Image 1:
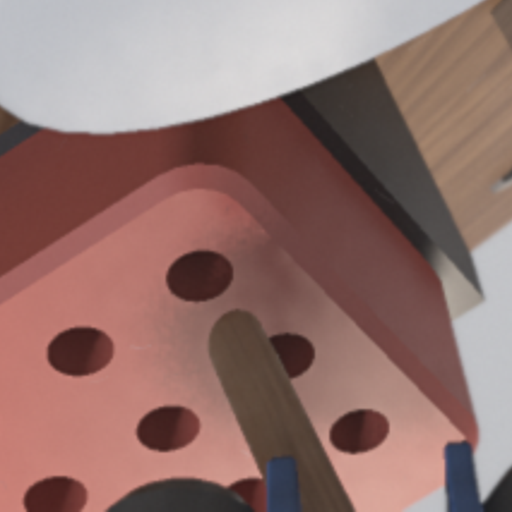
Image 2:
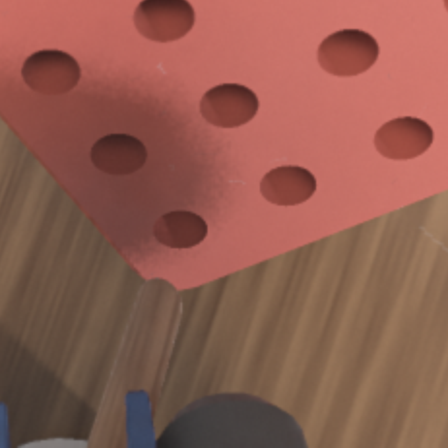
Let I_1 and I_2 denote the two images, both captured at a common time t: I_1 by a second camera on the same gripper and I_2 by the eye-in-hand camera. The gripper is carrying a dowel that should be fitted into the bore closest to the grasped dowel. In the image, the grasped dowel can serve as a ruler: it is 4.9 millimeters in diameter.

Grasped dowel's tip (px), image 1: (225, 319)
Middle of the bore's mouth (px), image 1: (199, 276)
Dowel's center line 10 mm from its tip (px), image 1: (276, 427)
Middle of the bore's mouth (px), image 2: (180, 229)
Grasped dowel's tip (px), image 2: (165, 285)
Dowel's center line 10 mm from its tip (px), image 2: (137, 376)
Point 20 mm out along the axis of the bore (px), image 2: (208, 434)
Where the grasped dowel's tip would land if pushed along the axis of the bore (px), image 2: (159, 236)
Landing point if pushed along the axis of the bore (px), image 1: (224, 263)

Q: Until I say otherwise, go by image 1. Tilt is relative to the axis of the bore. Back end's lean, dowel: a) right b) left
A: a

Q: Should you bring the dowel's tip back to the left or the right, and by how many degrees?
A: The right, 22°

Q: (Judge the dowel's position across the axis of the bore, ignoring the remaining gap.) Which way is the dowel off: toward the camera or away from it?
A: Toward the camera, 1.3 mm.

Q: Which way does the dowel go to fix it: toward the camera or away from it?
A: Away from the camera, 1.3 mm.
